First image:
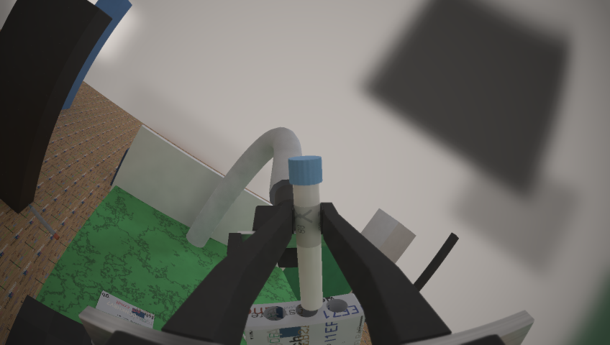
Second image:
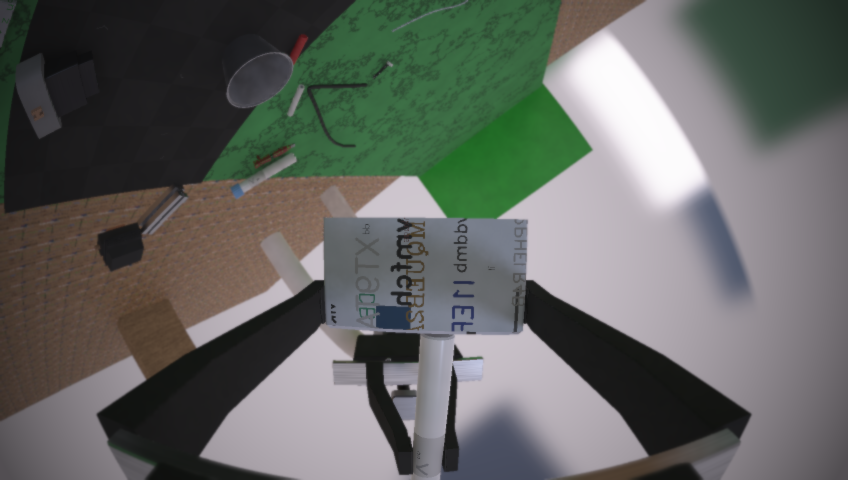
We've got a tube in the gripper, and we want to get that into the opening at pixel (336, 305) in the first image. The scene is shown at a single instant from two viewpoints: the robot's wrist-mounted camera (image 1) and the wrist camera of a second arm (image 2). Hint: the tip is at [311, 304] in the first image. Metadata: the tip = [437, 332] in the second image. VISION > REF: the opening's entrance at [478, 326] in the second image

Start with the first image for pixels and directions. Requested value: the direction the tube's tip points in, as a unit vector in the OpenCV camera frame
[0.05, 0.98, 0.19]
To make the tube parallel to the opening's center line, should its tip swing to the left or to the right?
left
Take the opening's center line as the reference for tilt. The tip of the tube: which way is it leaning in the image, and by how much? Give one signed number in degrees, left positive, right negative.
-3.1°
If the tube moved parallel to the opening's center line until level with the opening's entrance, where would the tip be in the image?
[311, 306]
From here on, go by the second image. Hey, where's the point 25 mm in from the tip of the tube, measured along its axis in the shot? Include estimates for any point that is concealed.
[434, 380]
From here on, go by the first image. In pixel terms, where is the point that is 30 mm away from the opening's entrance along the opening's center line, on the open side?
[339, 274]
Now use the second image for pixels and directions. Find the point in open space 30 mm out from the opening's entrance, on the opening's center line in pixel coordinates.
[475, 383]
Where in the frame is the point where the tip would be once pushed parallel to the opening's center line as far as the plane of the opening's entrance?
[438, 327]
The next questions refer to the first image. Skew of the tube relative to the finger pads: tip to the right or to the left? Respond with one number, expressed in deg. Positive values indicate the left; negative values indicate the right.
-3.1
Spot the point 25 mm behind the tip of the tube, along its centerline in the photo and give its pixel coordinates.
[310, 278]
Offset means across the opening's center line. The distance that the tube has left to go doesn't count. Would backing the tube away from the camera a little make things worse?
No
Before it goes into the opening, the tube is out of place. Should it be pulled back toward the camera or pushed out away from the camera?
Pushed out
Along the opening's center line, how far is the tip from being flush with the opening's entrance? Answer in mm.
2.5 mm
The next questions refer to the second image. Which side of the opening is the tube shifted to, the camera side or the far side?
The camera side, 3.1 mm.
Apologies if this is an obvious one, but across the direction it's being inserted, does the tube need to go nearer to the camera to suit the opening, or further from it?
further
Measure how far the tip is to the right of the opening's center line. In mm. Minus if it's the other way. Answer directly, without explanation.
-19.0
